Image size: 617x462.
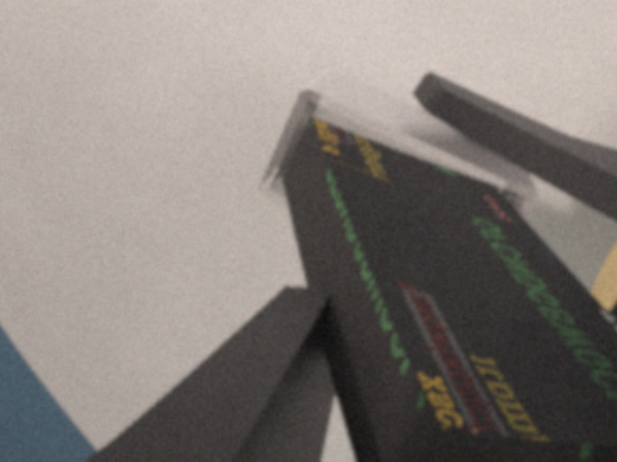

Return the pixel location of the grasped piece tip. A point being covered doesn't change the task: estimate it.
(390, 180)
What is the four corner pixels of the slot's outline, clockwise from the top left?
(308, 99), (526, 197), (481, 283), (269, 189)
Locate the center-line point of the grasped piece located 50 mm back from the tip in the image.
(486, 344)
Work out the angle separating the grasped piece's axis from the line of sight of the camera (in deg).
29 degrees
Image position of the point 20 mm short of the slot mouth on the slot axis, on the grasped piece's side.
(386, 233)
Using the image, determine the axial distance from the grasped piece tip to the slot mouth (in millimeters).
7 mm
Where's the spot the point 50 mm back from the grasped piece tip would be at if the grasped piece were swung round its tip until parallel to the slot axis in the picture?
(354, 306)
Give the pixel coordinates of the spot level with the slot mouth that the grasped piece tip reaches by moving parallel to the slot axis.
(394, 168)
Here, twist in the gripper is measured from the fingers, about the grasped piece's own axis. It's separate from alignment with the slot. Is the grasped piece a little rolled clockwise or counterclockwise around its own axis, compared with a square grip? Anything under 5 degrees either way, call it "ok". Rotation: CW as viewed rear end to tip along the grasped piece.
Clockwise
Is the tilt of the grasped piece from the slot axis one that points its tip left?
Yes
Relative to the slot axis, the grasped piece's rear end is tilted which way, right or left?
Right
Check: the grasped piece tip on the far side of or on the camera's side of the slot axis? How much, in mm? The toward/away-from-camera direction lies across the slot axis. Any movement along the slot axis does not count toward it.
Camera's side, 5 mm
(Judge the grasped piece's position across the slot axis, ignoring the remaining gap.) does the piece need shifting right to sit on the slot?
yes
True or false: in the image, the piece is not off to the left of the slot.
False
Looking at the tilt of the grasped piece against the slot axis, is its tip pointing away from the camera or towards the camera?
Towards
